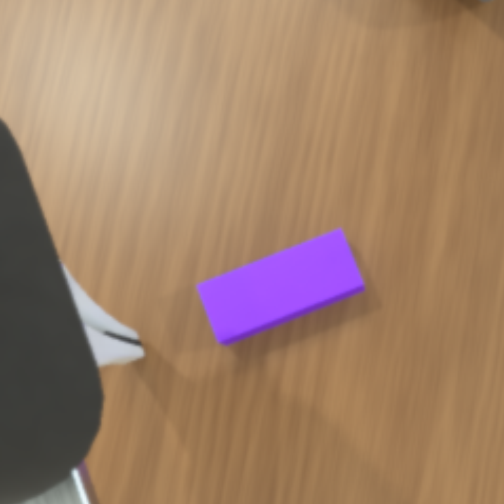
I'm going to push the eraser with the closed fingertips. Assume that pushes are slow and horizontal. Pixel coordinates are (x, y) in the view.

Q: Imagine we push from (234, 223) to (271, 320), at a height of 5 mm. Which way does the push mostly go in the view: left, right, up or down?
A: down

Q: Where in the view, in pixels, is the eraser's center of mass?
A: (282, 287)

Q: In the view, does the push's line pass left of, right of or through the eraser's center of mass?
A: Left of it

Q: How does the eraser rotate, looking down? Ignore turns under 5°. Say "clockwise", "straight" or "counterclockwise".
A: counterclockwise
